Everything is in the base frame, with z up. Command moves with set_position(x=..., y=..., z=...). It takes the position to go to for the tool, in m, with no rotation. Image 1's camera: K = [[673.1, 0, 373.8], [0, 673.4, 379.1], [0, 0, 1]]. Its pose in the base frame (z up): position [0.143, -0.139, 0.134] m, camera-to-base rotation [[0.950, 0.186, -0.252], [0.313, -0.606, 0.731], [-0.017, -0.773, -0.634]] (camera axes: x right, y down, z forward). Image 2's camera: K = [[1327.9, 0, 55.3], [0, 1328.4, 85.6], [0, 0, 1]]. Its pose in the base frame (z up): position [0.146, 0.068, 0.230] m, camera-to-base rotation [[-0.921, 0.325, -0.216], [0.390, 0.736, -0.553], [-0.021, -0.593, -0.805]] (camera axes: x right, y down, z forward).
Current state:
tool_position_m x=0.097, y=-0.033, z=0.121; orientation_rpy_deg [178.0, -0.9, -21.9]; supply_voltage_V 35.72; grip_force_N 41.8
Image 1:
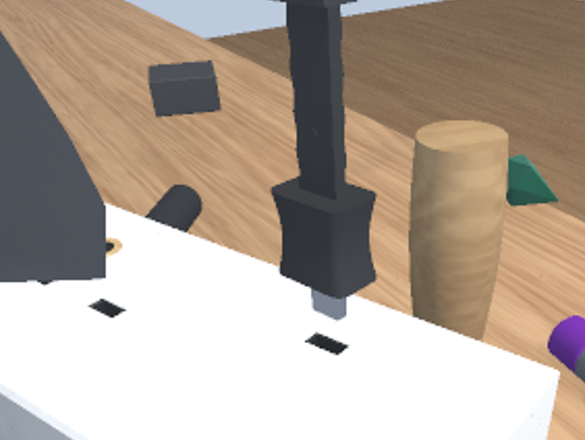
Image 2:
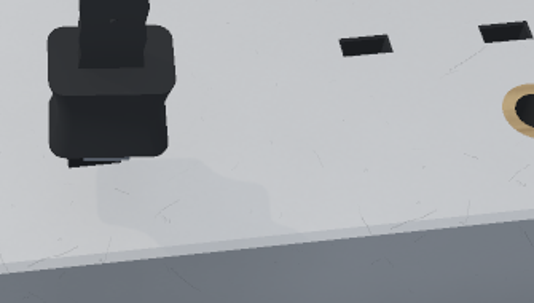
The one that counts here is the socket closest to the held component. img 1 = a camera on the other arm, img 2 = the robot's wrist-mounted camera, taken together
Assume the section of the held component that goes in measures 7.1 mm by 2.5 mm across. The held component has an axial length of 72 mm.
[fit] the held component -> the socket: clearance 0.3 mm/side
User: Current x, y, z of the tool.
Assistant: x=0.097, y=-0.033, z=0.121
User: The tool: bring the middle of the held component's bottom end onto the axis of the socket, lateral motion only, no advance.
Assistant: set_position(x=0.098, y=-0.037, z=0.121)
